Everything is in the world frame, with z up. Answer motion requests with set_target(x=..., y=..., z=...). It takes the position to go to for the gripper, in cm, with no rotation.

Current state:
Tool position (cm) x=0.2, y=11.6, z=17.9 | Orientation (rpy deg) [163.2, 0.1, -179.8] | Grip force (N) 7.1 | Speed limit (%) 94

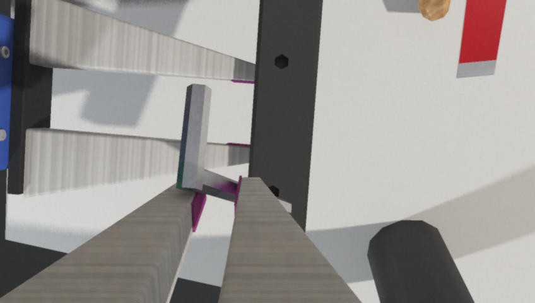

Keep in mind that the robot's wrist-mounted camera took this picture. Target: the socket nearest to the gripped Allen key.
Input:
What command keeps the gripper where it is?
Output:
set_target(x=0.2, y=11.6, z=17.9)
